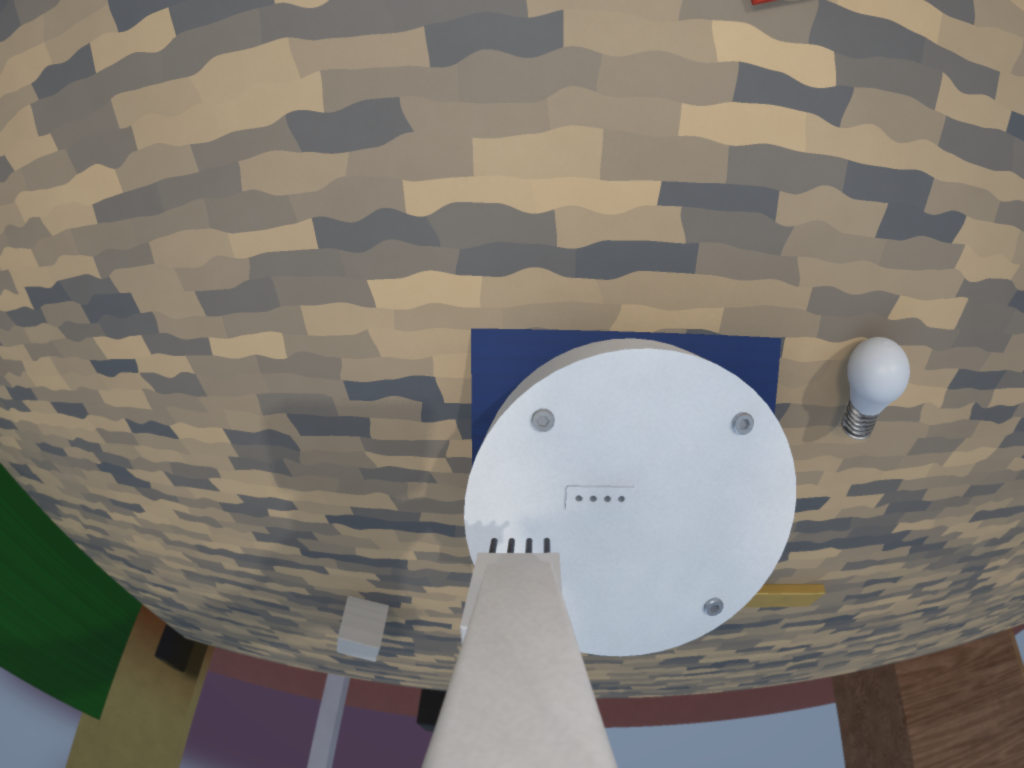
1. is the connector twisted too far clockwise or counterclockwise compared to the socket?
counterclockwise
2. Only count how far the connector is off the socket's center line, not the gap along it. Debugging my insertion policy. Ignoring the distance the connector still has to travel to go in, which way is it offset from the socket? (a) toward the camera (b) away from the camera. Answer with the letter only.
a
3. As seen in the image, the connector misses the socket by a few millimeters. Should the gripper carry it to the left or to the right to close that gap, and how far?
To the right, 18 mm
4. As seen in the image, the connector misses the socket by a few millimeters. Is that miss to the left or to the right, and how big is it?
To the left, 18 mm
